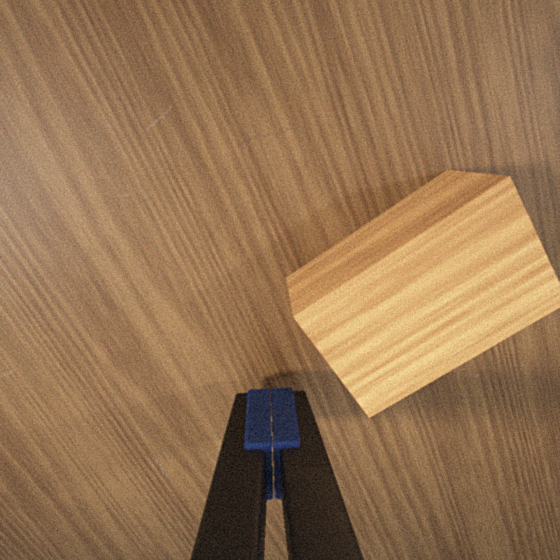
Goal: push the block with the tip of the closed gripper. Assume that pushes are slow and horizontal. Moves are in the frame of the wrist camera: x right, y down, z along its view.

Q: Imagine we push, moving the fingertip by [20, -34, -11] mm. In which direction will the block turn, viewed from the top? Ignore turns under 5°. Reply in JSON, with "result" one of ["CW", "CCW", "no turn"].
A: {"result": "CW"}

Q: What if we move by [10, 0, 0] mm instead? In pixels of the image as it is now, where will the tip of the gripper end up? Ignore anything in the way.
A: [302, 412]

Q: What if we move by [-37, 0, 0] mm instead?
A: [156, 412]
